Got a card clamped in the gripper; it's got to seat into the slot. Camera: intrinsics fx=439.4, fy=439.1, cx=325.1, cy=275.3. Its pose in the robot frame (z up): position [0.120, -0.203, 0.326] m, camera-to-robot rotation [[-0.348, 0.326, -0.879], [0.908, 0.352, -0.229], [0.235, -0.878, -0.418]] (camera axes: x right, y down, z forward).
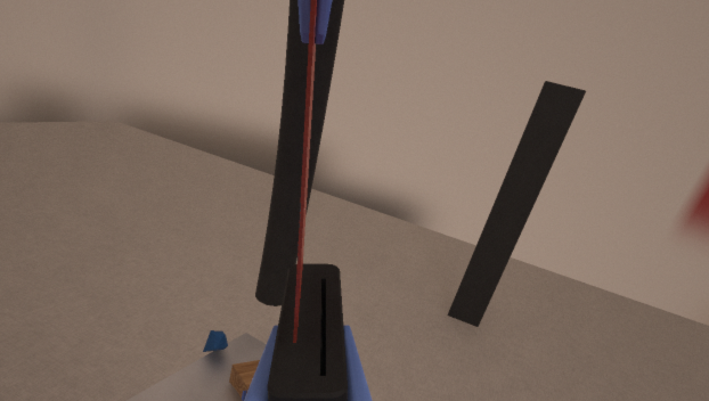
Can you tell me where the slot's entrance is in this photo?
(323, 318)
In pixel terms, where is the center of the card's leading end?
(299, 294)
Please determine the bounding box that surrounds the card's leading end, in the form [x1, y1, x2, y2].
[293, 260, 303, 340]
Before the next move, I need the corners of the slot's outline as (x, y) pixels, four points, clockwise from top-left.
(321, 279), (325, 279), (325, 373), (320, 373)
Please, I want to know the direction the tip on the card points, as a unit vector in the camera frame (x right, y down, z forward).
[-0.08, 0.89, 0.45]
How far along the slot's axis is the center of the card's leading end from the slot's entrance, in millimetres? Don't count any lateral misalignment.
3 mm
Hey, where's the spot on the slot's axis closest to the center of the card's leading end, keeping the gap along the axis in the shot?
(323, 309)
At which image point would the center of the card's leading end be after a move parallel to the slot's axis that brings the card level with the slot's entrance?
(299, 302)
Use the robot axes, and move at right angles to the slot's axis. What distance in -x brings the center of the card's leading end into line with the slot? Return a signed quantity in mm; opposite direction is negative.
-6
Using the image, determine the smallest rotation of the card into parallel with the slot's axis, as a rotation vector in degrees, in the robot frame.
[4, 1, 0]
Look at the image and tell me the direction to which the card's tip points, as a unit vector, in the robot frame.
[-0.08, 0.14, -0.99]
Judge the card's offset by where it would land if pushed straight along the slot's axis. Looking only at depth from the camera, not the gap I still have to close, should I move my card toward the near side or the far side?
Toward the near side.
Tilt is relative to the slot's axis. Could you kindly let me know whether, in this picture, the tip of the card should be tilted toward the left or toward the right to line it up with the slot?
The tip should be tilted toward the right.
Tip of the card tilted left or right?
Left
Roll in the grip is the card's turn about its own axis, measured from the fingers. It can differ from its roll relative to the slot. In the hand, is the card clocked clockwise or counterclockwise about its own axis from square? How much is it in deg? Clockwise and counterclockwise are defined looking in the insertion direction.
0 deg
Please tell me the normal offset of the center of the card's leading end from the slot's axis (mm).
12
